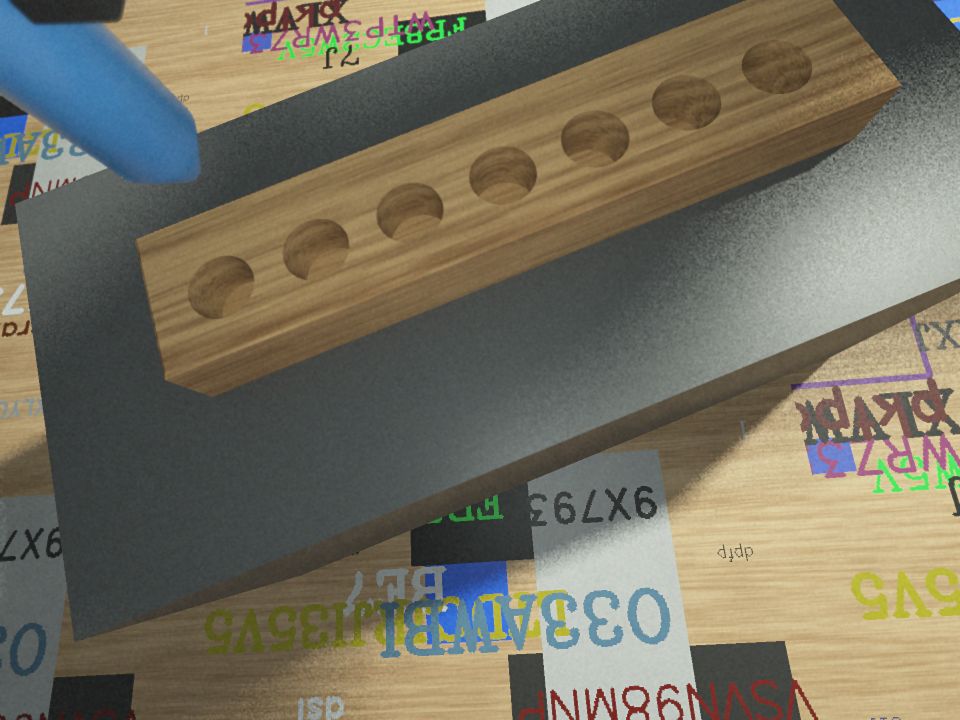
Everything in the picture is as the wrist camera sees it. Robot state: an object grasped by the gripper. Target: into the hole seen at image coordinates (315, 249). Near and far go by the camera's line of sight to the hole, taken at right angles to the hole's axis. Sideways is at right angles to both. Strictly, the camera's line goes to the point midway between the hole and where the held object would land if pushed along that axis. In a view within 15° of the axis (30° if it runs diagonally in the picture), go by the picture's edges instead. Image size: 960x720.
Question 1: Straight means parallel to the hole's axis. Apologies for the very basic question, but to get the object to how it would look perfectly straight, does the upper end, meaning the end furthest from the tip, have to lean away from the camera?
Yes
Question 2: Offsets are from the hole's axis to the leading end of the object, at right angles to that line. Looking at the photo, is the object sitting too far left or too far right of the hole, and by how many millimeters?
Too far left, 7.5 mm
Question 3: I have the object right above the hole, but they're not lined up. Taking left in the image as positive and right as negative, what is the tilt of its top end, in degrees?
4°
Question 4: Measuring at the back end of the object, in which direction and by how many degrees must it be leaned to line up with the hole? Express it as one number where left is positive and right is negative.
-4°
